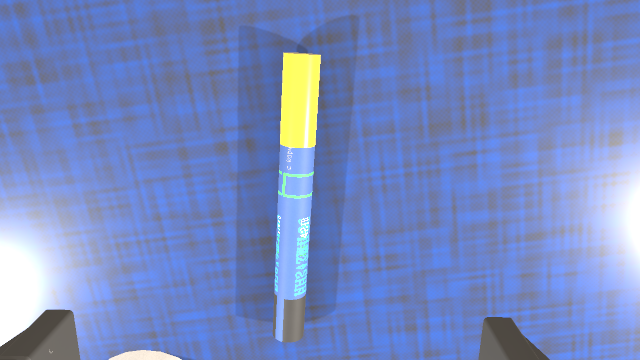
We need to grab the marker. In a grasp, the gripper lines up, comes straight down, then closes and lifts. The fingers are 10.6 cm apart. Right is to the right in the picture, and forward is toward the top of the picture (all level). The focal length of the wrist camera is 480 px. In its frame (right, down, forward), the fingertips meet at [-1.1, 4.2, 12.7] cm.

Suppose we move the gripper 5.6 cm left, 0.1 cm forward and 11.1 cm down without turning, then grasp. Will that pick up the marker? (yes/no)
no

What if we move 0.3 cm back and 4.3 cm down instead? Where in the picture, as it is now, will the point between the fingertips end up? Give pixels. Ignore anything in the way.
[289, 272]
